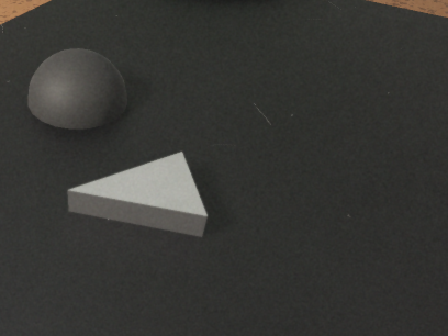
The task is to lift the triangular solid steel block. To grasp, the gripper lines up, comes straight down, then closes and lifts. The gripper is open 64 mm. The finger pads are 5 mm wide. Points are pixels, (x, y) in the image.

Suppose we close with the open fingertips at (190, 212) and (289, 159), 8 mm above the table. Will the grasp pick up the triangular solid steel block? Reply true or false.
false
